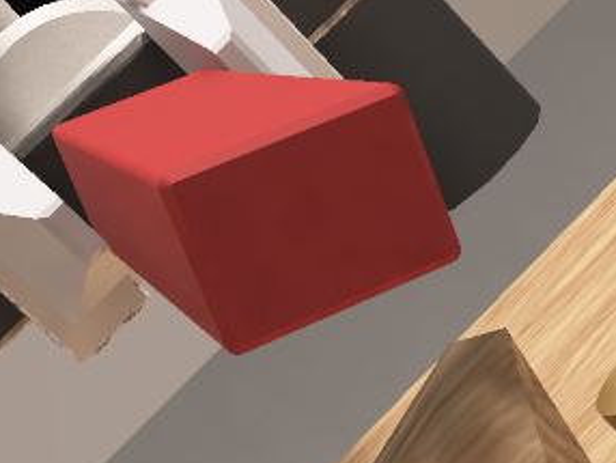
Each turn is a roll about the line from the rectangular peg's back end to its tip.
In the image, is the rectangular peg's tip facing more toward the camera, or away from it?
toward

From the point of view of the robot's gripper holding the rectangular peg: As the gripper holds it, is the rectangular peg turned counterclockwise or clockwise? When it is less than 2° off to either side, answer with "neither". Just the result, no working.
counterclockwise

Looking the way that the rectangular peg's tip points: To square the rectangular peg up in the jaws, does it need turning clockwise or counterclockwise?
clockwise
